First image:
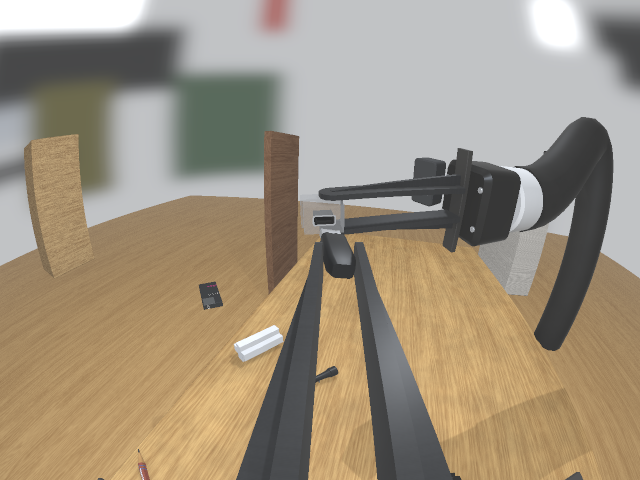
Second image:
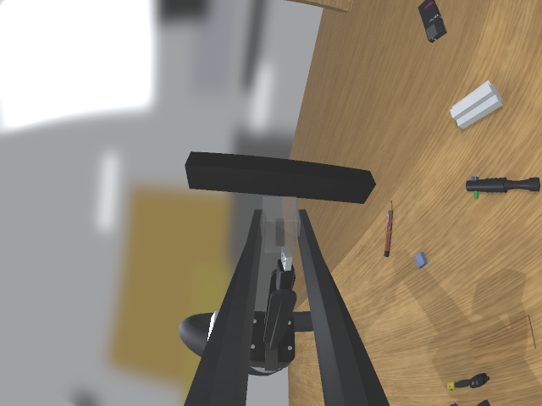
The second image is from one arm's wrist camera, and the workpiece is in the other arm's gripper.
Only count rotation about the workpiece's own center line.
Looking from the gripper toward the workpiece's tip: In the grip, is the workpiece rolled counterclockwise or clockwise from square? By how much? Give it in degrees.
Clockwise, 11°
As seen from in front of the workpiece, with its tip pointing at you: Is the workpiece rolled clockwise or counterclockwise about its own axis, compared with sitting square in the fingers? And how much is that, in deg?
Counterclockwise, 11°
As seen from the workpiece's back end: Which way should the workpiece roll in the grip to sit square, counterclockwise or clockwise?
Counterclockwise
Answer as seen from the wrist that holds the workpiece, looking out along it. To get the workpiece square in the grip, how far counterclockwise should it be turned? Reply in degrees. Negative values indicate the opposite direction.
+11
